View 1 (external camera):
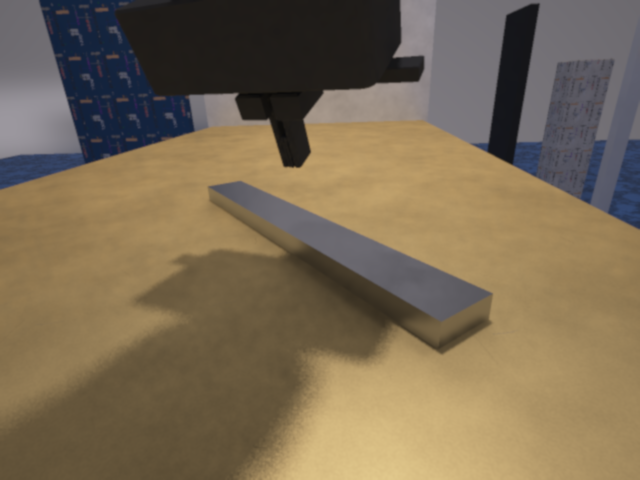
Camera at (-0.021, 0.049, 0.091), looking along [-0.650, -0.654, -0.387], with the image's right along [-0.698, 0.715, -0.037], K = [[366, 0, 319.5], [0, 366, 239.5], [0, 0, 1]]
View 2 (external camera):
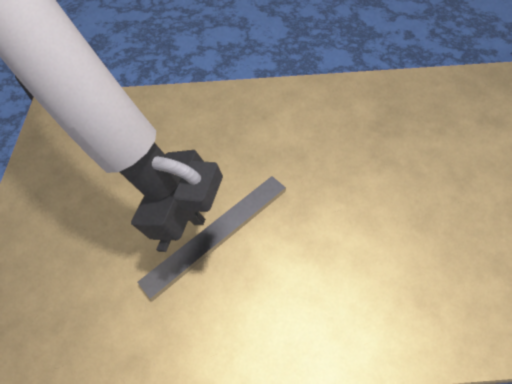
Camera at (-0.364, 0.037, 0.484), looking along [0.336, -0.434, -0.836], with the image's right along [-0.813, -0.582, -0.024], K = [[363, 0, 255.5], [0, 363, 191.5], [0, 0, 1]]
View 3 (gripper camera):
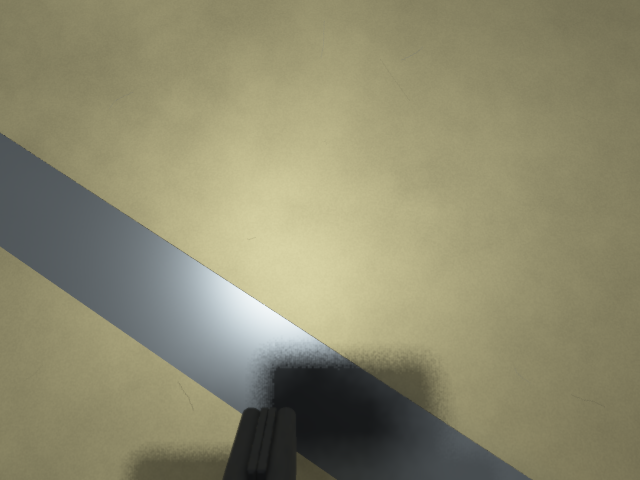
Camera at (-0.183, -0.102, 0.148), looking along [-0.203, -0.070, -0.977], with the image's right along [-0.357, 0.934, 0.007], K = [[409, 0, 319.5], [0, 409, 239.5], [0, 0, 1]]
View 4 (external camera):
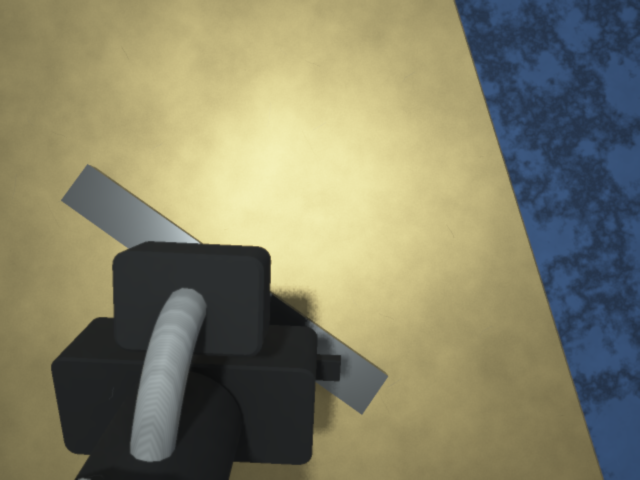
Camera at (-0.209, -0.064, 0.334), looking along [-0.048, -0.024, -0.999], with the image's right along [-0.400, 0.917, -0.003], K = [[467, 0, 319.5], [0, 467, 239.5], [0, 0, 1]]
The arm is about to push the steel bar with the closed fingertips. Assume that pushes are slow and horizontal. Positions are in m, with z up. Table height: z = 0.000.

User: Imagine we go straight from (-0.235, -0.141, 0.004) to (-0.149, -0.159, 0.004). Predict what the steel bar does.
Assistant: It slides, and turns counterclockwise by about 25° (seen from above).
